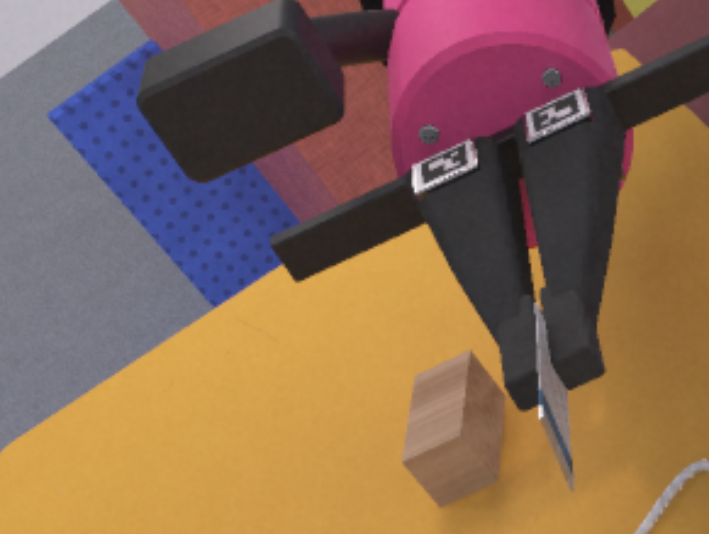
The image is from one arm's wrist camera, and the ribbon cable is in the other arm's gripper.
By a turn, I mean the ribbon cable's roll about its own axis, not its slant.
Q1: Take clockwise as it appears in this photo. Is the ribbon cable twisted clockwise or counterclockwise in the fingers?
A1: clockwise

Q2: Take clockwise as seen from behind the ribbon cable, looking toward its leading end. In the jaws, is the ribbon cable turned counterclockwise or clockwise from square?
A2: counterclockwise
